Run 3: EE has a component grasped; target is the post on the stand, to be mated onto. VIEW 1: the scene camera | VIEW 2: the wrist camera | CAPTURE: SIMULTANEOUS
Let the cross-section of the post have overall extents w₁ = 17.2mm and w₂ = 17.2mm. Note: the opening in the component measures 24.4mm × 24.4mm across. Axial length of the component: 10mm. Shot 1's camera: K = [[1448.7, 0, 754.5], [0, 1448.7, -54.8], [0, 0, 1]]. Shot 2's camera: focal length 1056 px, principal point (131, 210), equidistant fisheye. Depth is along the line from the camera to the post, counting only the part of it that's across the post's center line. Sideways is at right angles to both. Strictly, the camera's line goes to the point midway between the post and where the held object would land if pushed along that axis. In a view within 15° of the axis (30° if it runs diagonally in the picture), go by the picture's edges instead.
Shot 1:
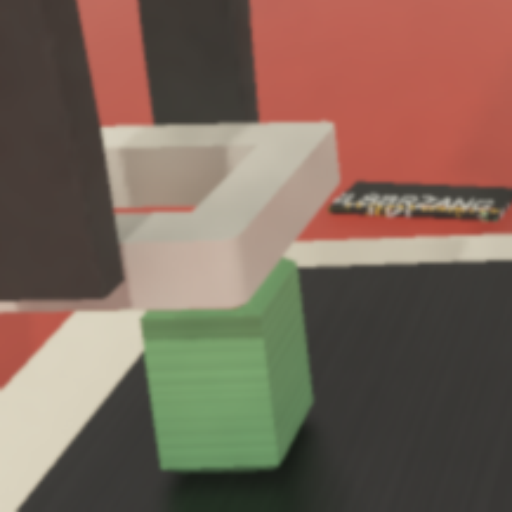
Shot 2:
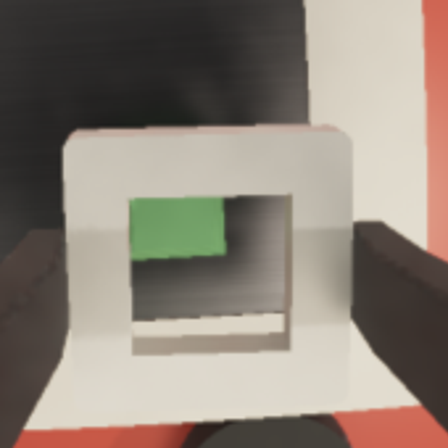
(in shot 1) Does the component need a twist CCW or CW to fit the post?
It needs a 2° twist CCW.

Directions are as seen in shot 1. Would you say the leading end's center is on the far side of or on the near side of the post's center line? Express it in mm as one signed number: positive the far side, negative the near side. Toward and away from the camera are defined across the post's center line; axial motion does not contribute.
-1.9

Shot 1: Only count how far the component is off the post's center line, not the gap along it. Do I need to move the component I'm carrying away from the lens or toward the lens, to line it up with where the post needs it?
I need to move it away from the lens.

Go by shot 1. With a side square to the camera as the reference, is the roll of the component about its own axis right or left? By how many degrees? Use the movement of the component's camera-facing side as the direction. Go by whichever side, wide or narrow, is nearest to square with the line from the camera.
26 degrees left
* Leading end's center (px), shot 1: (150, 240)
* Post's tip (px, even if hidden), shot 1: (219, 276)
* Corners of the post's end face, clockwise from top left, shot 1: (191, 258), (278, 255), (249, 296), (157, 299)
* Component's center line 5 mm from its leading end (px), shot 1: (146, 208)
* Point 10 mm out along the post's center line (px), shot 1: (211, 213)
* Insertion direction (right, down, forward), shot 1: [0.03, 0.97, 0.23]
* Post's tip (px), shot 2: (171, 209)
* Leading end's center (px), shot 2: (207, 261)
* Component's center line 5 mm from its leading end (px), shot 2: (209, 269)
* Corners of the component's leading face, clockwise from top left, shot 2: (67, 130), (341, 123), (337, 382), (78, 390)
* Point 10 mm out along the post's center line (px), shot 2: (173, 221)
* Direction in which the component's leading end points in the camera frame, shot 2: [0.01, -0.20, 0.98]
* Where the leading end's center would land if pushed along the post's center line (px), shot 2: (204, 248)
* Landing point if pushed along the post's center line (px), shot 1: (158, 294)

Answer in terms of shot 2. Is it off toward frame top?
No

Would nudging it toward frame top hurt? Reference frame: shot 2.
No
